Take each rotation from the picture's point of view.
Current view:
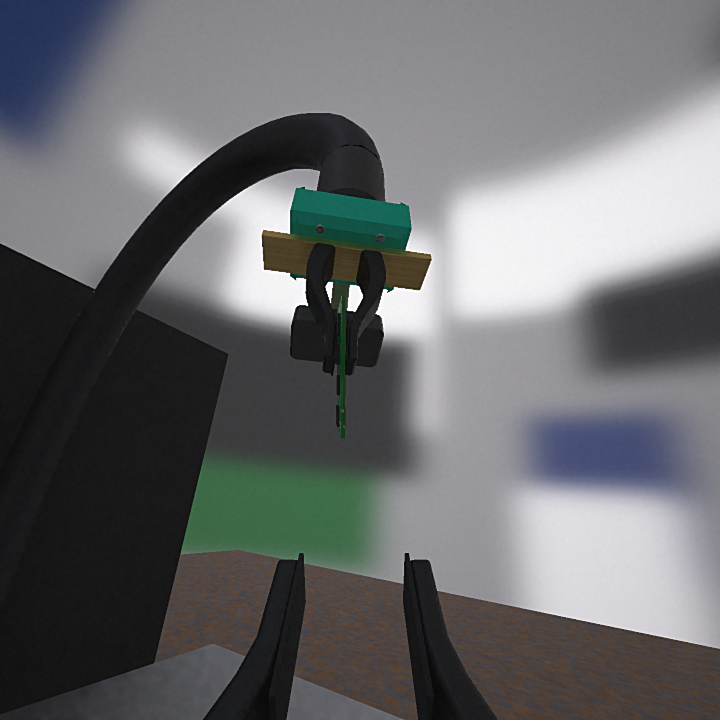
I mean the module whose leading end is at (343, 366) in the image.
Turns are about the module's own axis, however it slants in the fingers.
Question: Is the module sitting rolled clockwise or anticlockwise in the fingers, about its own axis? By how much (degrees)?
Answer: 5.7° anticlockwise
